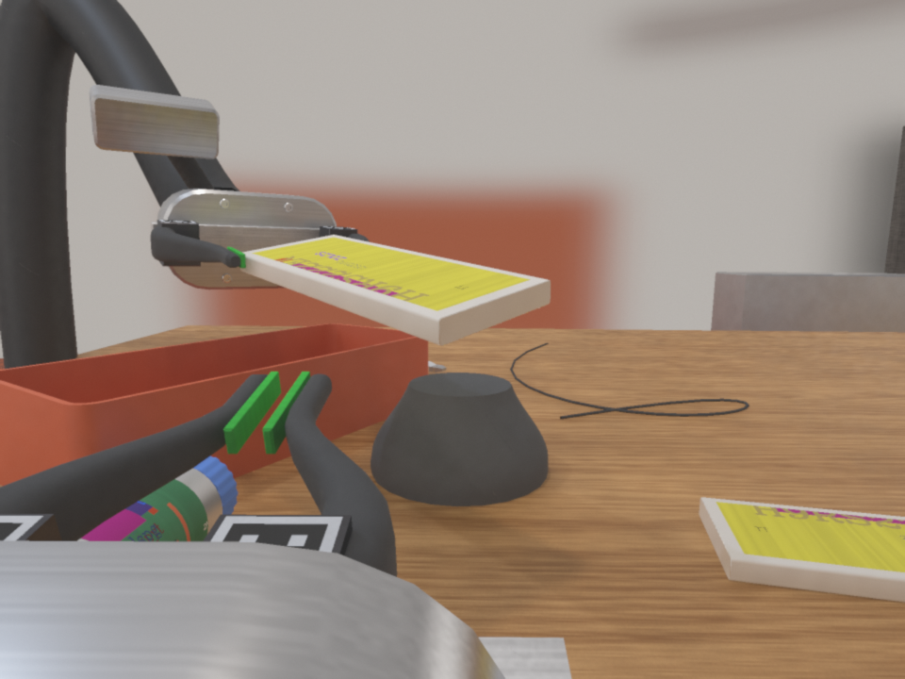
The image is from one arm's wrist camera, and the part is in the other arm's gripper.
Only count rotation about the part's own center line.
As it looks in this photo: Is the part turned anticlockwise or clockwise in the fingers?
Anticlockwise
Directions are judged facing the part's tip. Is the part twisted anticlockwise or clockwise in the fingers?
Anticlockwise
